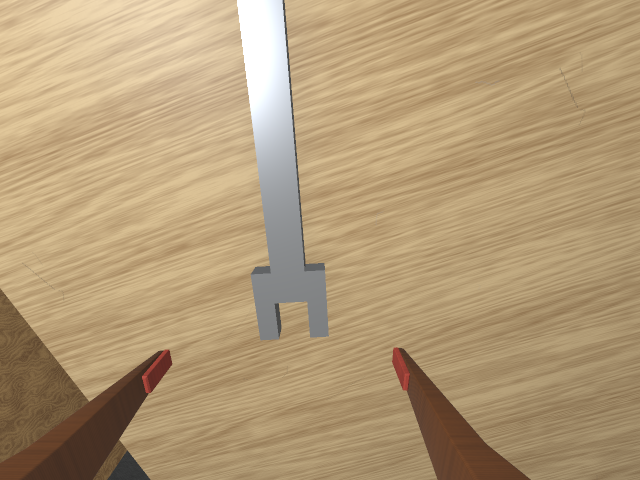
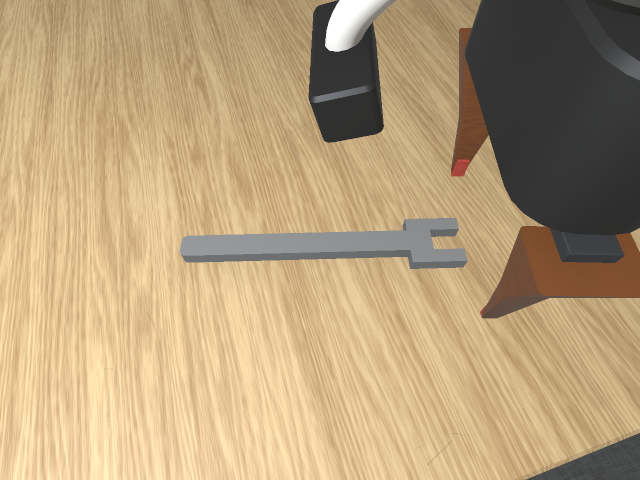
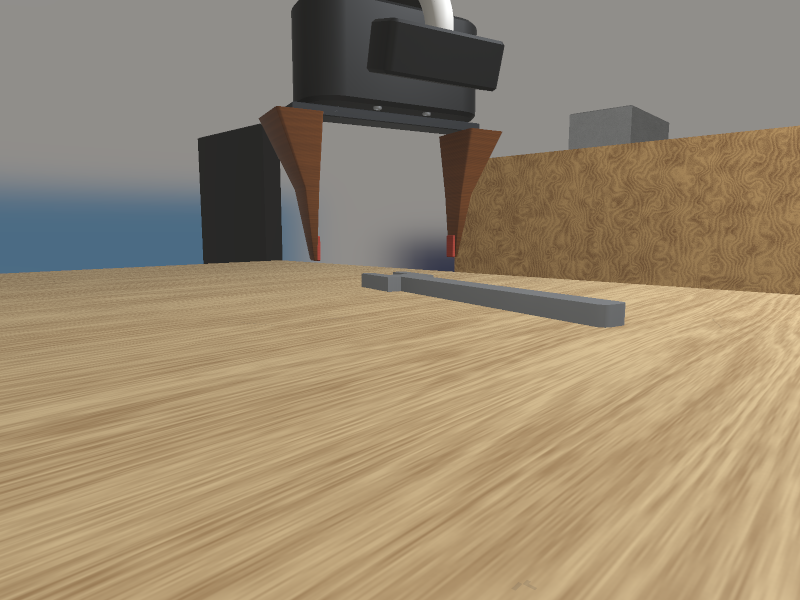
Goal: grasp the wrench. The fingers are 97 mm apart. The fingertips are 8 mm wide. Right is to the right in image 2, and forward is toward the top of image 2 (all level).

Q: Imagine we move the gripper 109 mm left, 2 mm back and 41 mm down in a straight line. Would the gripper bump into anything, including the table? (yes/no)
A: yes
